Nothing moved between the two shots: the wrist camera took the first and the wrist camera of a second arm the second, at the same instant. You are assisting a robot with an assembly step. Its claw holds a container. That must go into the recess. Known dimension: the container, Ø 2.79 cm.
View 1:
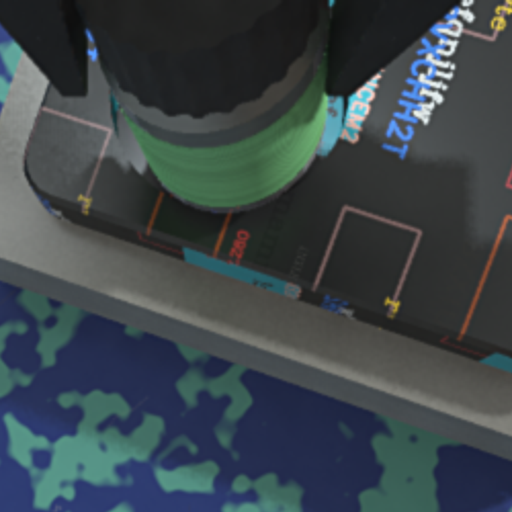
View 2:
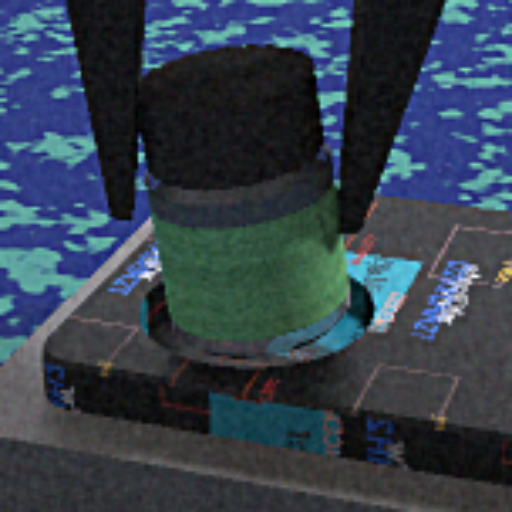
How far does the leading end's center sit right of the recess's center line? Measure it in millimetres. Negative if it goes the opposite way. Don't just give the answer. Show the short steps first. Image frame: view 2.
Leading end at (263, 318), recess at (257, 307)
Gap along the axis ≈ 1.6 mm
Pushed straight in, it lands at (263, 328)
Its miss has a component of 5.4 px right
Scale that way ≈ 6.35 px/mm
Offset = 5.4 / 6.35 = 0.9 mm
So: 0.9

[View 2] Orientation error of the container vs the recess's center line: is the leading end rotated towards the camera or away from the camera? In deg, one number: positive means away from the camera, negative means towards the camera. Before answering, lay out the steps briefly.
Leading end at (263, 318)
30 mm back along its center line: (233, 140)
If it were straight, that would be at (258, 137)
The difference has a component of 0.5 px towards the camera
At about 2.5 px/mm, that's 0.5 / 2.5 = 0.2 mm
Its top leans asin(0.2 / 30) = 0° that way
So: 0

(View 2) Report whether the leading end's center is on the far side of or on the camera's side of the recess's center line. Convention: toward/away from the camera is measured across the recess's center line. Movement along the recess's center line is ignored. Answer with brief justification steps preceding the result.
View 2: leading end at (263, 318), recess at (257, 307)
View 1: leading end at (233, 126), recess at (228, 89)
Let g be the gap along the axis, d the offset away from view 2's camera, and s the offset to the right in view 2
s ≈ 0.9 mm
In view 2 it looks -1.7 mm out along the axis: 0.88 g + 0.47 d = -1.7
In view 1 it looks -5.0 mm out along the axis: 0.5 g + 0.86 d = -5.0
Solving: g = 1.7 mm, d = -6.8 mm
So: camera's side
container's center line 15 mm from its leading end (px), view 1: (220, 68)
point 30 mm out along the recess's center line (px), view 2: (253, 131)
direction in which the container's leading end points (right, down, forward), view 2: [0.13, 0.91, 0.40]
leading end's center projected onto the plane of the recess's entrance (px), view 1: (233, 132)
